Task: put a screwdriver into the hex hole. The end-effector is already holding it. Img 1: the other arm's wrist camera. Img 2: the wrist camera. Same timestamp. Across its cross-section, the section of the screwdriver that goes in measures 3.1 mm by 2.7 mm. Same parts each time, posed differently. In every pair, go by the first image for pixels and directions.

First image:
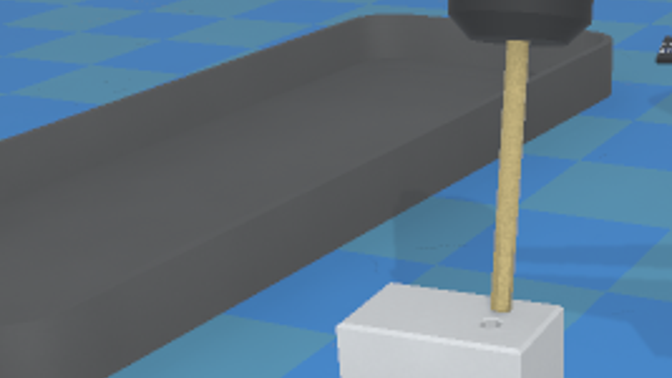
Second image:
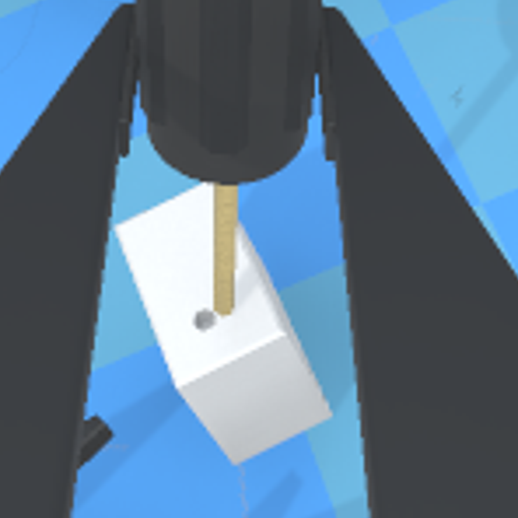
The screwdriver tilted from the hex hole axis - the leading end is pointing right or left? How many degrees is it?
Left, 5°
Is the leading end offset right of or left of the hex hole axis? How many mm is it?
Right, 1.4 mm
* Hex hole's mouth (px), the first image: [491, 323]
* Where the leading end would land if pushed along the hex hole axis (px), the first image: [500, 314]

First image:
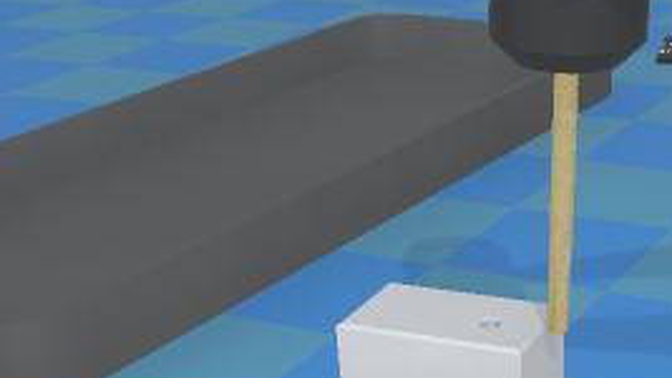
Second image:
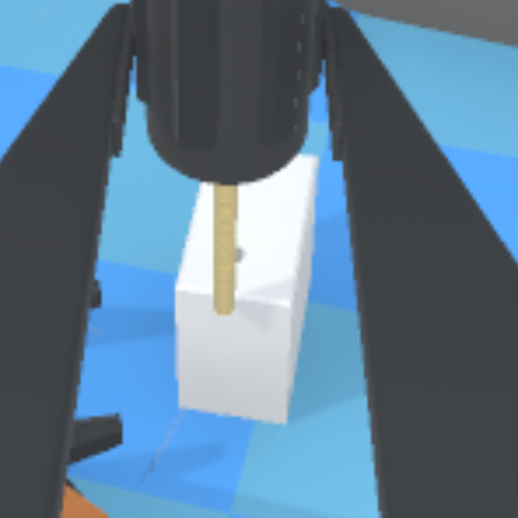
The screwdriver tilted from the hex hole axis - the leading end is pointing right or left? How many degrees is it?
Left, 2°
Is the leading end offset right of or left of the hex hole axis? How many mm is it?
Right, 9.4 mm
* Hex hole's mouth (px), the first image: [491, 323]
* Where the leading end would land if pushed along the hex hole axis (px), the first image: [557, 331]

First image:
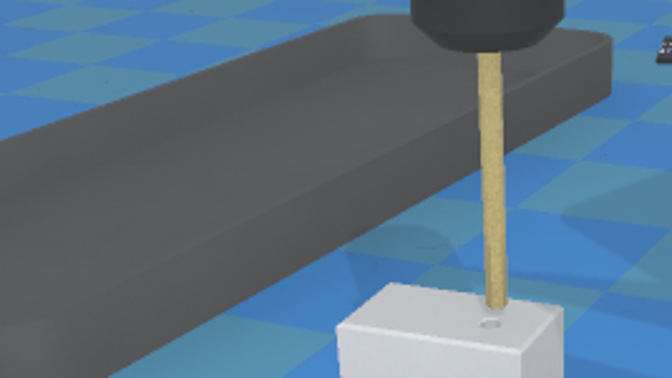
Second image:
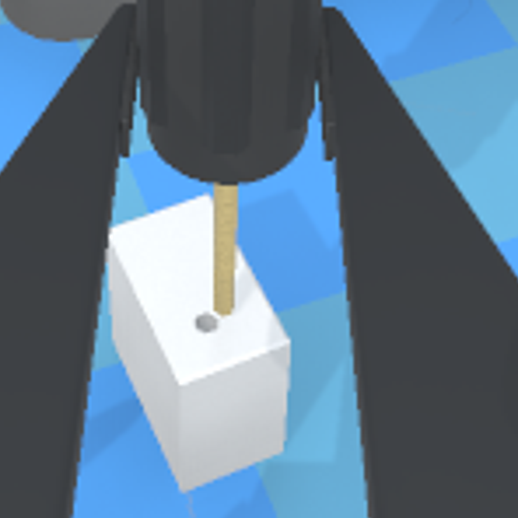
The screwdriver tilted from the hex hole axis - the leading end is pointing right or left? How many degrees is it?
0°
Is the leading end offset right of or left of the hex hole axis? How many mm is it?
Right, 0.9 mm
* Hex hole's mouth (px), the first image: [491, 323]
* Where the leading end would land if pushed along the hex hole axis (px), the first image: [497, 315]

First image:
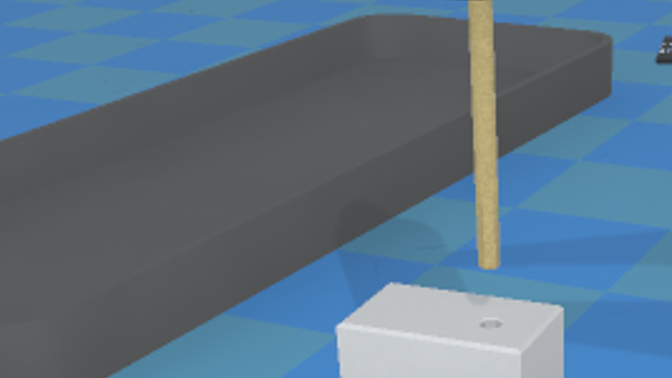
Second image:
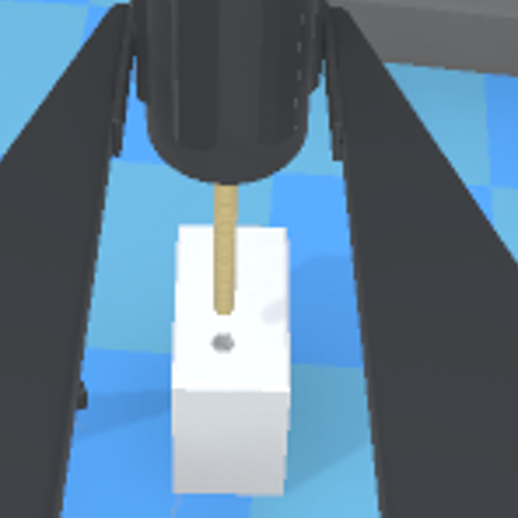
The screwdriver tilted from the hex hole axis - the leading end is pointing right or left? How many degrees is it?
0°
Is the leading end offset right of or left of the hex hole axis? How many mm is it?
0.0 mm
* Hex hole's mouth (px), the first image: [491, 323]
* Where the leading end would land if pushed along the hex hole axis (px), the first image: [491, 323]

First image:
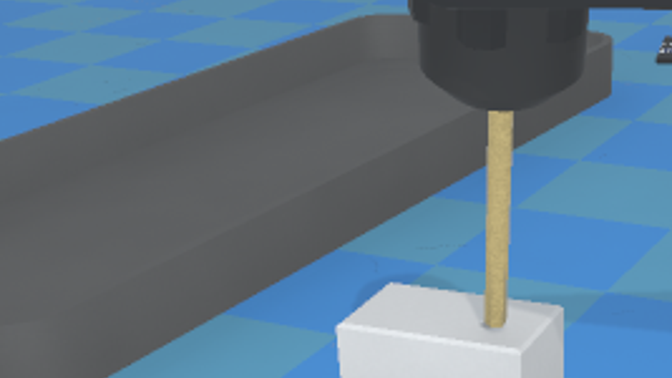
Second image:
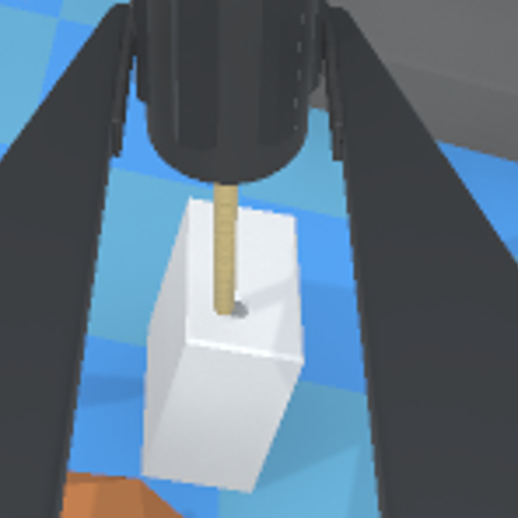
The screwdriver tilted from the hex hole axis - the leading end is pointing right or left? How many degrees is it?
Left, 3°
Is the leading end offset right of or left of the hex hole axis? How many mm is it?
Right, 0.6 mm
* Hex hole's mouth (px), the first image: [491, 323]
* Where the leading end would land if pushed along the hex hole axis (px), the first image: [495, 331]
